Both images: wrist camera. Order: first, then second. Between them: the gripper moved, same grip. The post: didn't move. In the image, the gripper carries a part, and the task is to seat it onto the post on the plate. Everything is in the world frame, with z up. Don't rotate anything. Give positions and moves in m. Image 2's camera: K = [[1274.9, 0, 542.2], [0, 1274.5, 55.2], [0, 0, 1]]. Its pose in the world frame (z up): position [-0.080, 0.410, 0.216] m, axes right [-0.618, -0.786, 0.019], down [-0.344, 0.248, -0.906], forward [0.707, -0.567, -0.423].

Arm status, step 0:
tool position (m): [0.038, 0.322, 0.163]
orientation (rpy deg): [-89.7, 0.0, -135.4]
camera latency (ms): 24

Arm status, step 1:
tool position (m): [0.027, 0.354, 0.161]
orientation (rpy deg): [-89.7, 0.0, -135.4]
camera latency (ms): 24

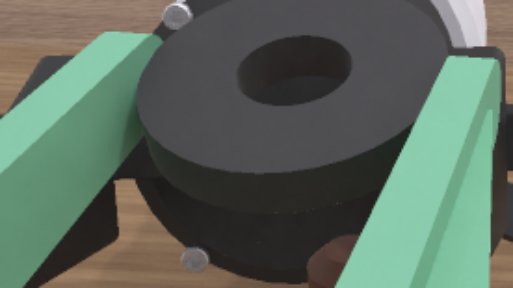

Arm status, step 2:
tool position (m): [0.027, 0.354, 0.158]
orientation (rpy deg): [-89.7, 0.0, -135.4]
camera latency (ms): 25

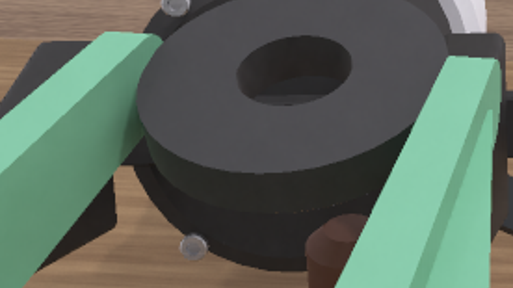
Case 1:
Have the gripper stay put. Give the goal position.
[0.027, 0.354, 0.158]
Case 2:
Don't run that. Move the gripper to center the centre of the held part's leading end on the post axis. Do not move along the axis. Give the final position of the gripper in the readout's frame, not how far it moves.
[0.024, 0.351, 0.158]
